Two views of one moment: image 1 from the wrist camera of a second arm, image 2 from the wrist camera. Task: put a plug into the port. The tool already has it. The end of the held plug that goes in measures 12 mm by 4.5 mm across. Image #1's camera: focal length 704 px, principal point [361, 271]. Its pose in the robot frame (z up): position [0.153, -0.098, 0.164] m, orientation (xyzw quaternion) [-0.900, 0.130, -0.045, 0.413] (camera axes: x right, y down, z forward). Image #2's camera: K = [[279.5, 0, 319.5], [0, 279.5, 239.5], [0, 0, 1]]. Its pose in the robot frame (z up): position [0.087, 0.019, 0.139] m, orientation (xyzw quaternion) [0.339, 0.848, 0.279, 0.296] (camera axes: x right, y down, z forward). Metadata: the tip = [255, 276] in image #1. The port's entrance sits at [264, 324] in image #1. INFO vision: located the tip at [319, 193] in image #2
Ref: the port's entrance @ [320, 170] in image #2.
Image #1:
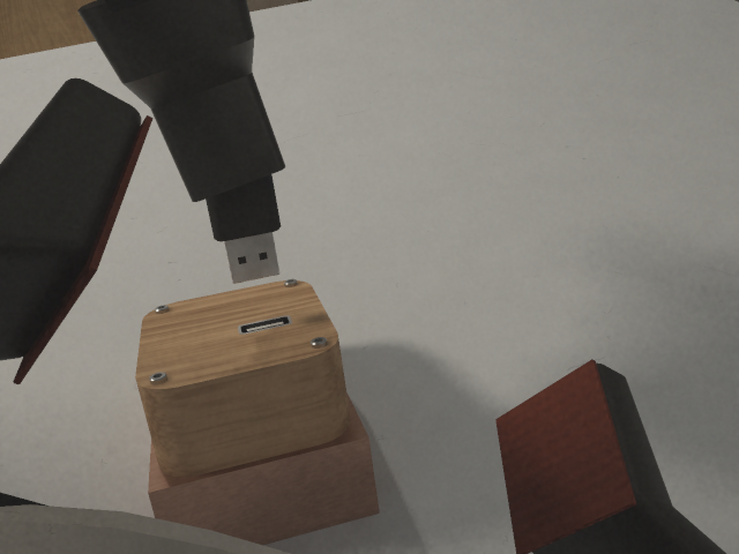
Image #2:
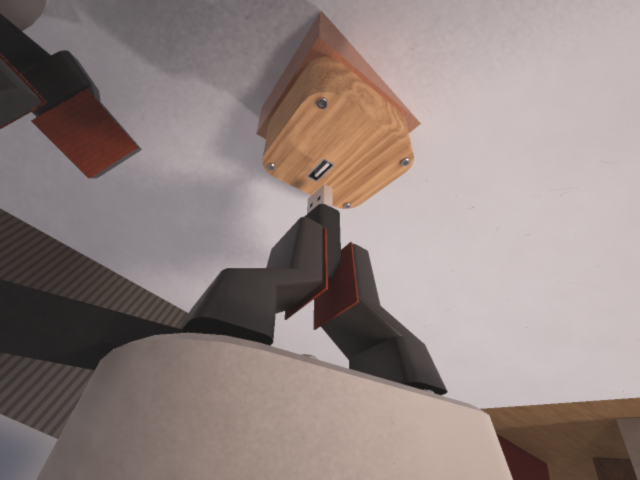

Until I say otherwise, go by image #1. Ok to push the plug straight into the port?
Yes. It's lined up and straight, so slide it straight in.
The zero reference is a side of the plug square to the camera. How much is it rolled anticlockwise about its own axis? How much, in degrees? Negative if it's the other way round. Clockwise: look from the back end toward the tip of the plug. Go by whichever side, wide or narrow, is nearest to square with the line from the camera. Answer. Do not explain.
3
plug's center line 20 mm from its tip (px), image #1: [241, 200]
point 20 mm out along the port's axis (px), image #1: [251, 252]
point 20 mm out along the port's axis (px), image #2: [319, 205]
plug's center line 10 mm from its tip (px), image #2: [319, 212]
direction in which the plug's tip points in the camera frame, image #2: [0.01, -0.85, 0.52]
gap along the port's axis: 13 mm
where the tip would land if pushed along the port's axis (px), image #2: [320, 170]
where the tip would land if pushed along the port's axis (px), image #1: [265, 324]
